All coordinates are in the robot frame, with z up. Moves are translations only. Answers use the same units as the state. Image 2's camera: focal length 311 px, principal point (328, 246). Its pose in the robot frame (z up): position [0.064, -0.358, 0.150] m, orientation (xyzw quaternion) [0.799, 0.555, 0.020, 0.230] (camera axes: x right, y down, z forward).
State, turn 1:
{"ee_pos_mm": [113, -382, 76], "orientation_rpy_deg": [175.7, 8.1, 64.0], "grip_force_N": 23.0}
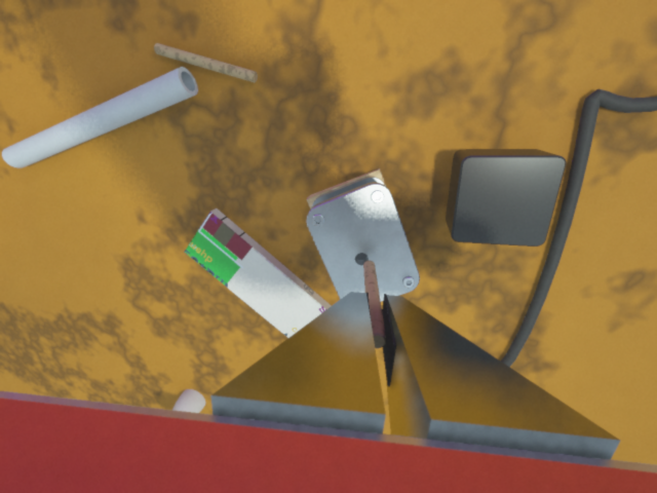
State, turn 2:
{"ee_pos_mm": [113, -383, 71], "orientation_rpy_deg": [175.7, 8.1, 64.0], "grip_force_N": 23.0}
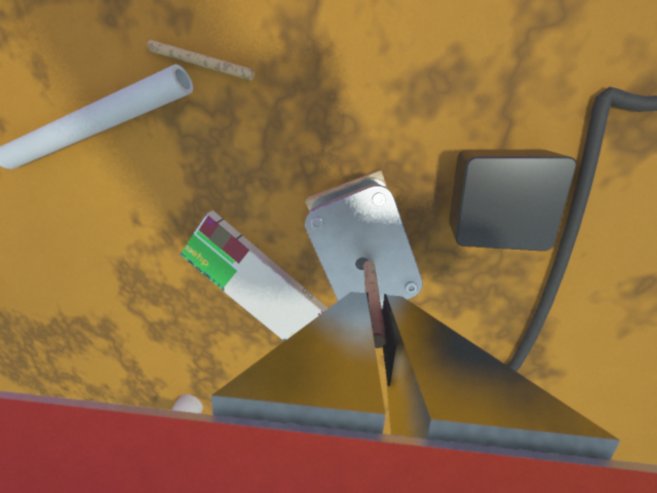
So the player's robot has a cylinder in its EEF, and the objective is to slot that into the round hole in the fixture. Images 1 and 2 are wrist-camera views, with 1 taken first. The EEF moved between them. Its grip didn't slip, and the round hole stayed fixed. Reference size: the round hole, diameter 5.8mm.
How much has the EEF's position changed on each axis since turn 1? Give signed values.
[0, -1, -5]
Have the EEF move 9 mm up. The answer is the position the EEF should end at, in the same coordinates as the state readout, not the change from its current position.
[113, -383, 80]
